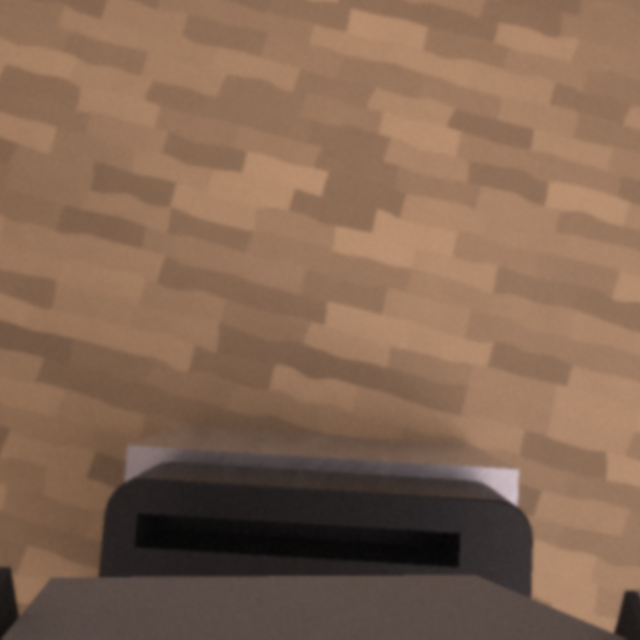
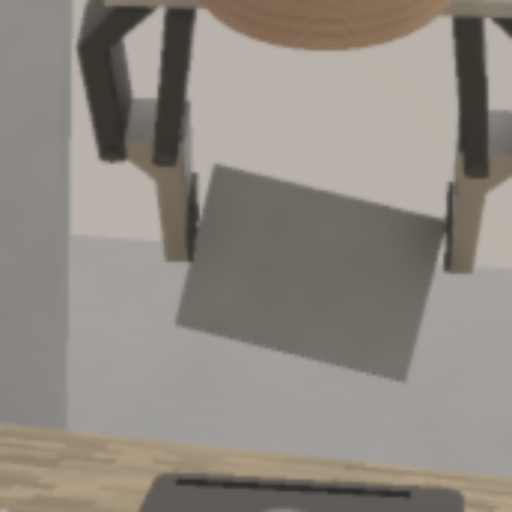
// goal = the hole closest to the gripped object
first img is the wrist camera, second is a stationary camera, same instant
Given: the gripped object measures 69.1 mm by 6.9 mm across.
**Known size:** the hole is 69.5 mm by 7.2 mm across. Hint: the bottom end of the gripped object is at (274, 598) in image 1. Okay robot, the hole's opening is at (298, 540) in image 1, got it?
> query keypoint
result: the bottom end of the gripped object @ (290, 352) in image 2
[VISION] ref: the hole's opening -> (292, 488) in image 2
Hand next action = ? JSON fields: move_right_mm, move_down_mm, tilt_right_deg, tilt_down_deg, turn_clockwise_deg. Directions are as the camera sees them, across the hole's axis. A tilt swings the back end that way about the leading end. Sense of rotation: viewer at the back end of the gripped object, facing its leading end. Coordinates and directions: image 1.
{"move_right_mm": 2.2, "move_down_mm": -0.4, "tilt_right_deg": -12, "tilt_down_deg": 5, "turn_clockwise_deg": 1}
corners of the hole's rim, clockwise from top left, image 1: (137, 512), (460, 532), (459, 567), (134, 547)
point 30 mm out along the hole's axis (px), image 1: (291, 577)
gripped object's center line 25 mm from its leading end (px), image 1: (300, 634)
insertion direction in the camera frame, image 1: [-0.01, 0.12, 0.99]
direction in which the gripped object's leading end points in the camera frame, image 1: [-0.22, 0.21, 0.95]
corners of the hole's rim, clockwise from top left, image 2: (177, 478), (410, 491), (410, 498), (174, 484)
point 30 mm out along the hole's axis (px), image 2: (296, 389)
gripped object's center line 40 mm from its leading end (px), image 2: (323, 219)
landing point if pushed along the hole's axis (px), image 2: (285, 488)
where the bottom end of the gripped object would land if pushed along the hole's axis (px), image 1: (287, 542)
